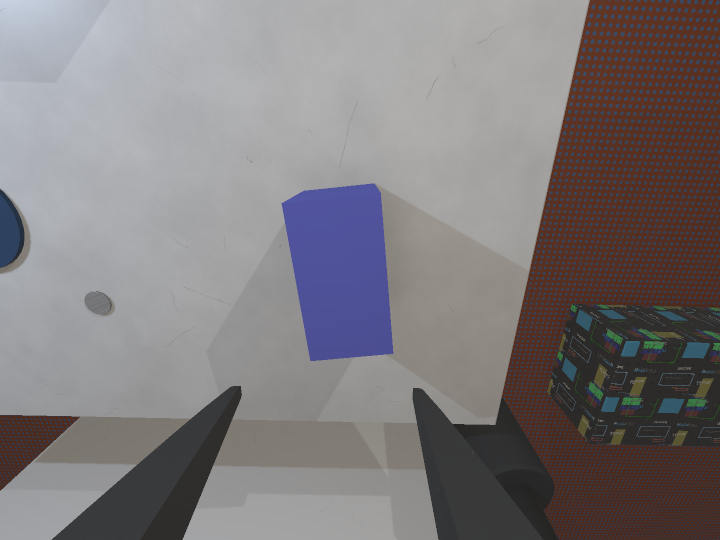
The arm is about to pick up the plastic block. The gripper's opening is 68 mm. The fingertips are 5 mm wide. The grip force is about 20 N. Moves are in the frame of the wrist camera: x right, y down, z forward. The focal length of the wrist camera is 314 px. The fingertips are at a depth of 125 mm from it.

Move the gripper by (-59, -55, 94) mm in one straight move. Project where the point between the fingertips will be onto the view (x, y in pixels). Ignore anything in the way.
(256, 260)

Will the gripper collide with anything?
Yes

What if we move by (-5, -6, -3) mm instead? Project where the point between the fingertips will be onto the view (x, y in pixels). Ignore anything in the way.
(314, 379)

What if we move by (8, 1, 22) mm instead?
(349, 375)
